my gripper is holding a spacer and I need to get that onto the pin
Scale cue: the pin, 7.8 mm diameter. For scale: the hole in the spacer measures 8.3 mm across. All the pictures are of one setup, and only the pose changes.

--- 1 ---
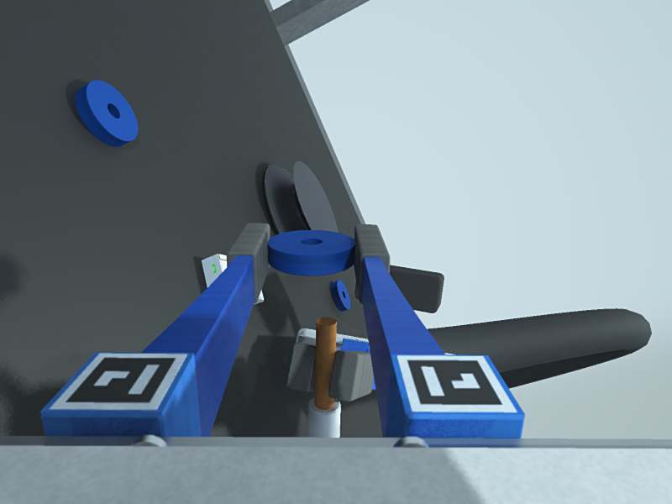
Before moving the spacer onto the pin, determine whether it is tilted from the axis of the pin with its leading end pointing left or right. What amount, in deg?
1° right

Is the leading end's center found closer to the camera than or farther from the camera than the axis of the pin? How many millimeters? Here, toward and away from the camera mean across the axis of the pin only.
10.8 mm farther

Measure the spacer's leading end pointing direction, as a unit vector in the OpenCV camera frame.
[-0.01, 0.95, 0.31]

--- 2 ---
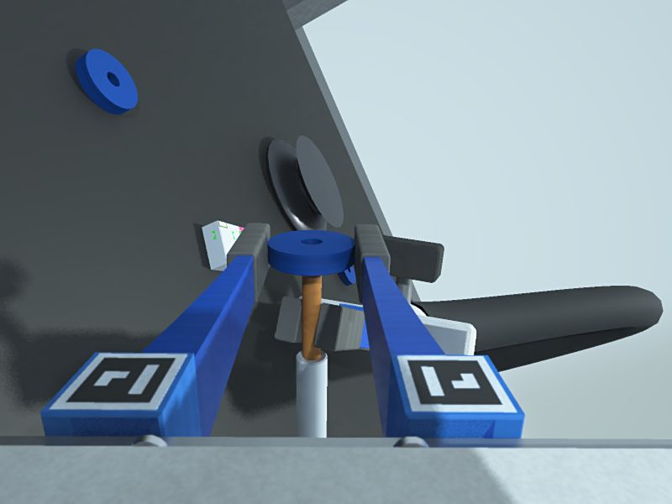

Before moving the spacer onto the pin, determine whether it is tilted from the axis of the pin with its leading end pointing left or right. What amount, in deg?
0°

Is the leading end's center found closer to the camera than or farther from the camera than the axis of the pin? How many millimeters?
0.0 mm

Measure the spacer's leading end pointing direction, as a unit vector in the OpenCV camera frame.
[-0.01, 0.95, 0.31]

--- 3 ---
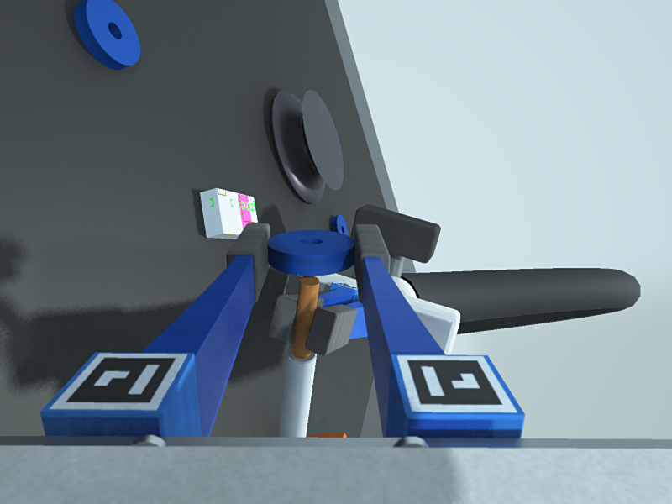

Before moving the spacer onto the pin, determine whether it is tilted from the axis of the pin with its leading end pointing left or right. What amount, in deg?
6° right

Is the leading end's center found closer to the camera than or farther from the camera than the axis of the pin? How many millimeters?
1.4 mm farther

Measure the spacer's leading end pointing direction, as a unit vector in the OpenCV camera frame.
[-0.01, 0.95, 0.31]

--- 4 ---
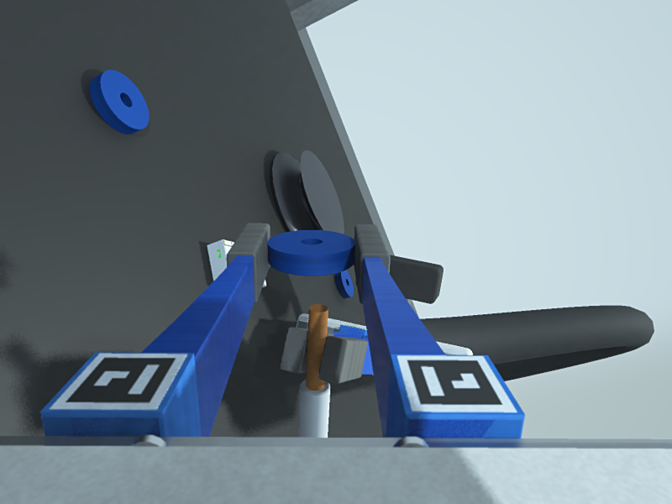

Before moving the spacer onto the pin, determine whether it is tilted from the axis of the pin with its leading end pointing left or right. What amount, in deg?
2° right

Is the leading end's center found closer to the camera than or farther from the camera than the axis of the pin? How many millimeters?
0.0 mm

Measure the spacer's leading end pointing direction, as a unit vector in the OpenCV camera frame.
[-0.01, 0.95, 0.31]

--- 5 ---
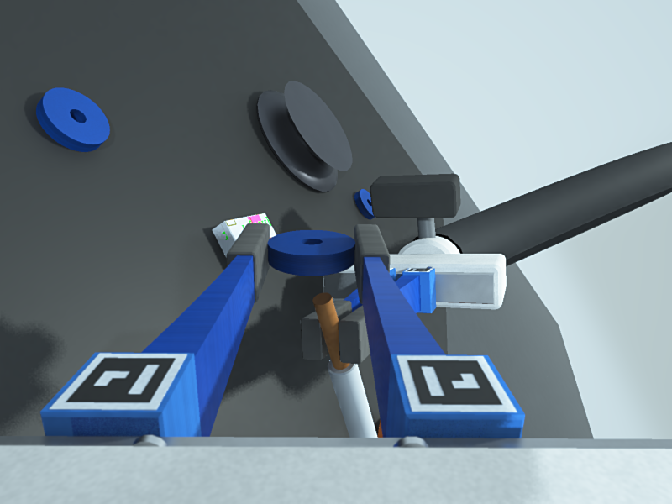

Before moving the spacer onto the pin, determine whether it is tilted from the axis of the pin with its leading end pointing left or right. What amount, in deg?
16° left

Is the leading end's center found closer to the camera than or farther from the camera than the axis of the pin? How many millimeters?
4.4 mm farther

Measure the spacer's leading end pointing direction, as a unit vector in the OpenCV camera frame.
[-0.01, 0.95, 0.31]
